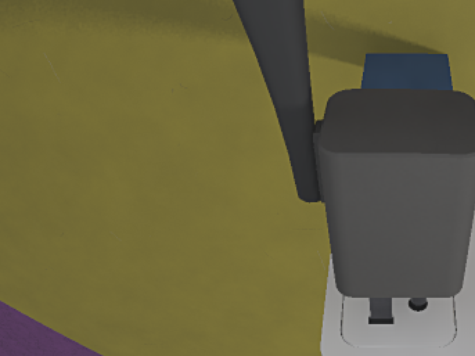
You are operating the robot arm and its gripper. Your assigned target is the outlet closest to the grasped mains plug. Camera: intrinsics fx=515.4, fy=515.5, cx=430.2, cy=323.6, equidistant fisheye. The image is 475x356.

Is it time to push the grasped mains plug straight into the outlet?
Yes. It's lined up and straight, so slide it straight in.
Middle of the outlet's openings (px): (398, 303)
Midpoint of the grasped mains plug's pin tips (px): (399, 300)
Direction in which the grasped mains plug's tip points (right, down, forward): [-0.05, 0.57, 0.82]
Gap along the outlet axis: 1.5 mm
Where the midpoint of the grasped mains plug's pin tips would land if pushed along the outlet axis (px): (399, 303)
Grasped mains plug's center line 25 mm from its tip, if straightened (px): (399, 242)
